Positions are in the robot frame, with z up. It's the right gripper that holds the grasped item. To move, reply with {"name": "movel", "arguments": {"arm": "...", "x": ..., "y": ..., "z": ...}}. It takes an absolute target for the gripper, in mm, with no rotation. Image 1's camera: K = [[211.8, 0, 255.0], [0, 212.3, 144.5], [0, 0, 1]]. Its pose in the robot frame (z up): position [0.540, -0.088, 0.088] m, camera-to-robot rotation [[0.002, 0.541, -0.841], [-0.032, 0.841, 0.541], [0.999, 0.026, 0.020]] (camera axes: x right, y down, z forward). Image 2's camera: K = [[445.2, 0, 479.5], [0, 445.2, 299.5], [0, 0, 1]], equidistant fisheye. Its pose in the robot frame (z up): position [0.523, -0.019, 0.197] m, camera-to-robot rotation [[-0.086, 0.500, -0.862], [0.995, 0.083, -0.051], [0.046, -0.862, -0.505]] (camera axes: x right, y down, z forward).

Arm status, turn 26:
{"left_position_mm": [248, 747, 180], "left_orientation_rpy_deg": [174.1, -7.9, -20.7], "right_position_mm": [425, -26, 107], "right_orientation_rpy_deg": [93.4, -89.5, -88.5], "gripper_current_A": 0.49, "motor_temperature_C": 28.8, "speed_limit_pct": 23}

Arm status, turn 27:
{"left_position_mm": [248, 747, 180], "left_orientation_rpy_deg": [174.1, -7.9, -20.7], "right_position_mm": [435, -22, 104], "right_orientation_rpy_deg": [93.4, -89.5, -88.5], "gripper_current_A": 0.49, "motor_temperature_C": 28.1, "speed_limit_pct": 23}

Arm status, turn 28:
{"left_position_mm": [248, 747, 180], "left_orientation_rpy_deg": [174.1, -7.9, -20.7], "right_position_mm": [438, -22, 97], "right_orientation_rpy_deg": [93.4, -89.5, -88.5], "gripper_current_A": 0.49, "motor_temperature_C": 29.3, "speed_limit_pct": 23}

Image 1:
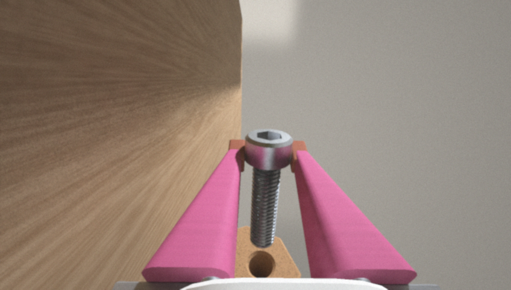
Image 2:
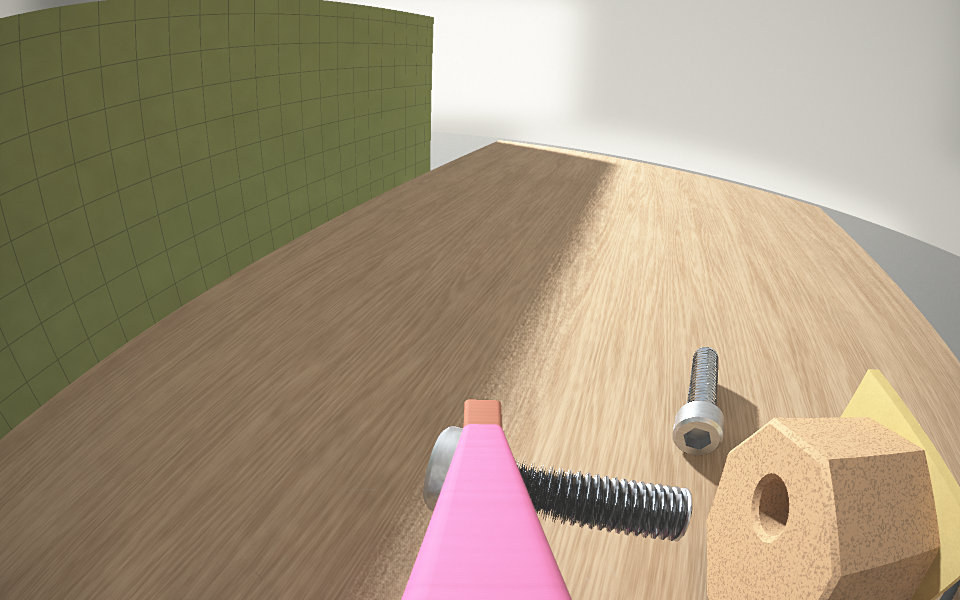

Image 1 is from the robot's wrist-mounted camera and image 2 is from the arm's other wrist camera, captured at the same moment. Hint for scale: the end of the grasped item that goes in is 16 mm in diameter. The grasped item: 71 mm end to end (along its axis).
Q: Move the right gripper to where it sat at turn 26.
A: {"name": "movel", "arguments": {"arm": "right", "x": 425, "y": -26, "z": 107}}

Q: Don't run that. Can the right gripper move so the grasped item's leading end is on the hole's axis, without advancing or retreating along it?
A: {"name": "movel", "arguments": {"arm": "right", "x": 437, "y": -22, "z": 98}}
